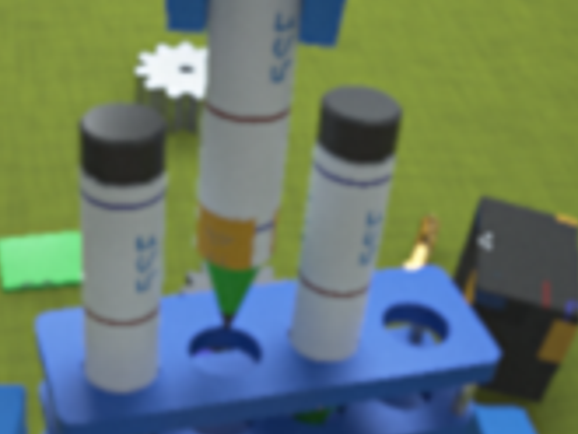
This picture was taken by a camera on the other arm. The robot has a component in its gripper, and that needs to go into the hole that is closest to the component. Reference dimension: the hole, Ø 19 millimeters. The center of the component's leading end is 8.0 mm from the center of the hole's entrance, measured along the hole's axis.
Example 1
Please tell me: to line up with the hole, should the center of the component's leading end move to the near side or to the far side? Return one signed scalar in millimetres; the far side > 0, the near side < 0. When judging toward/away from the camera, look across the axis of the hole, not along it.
0.1

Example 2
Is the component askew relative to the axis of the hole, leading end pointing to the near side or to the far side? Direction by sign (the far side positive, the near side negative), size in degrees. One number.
0.2

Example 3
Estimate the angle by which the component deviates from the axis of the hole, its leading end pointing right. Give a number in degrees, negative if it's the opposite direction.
0.0

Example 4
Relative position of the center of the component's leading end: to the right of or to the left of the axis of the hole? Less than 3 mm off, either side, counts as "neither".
neither
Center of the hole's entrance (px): (225, 350)
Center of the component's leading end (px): (227, 326)
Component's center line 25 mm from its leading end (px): (234, 243)
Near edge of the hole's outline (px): (222, 375)
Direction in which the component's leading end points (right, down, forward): [0.00, 0.71, 0.70]
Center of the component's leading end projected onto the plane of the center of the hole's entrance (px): (224, 350)
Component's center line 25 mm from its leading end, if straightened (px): (234, 243)
